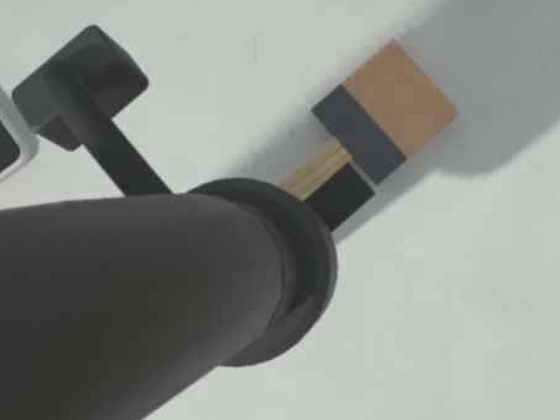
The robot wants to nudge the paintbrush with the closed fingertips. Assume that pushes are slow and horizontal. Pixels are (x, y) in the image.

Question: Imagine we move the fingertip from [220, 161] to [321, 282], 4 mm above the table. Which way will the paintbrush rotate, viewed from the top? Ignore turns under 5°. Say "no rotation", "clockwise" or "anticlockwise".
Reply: anticlockwise
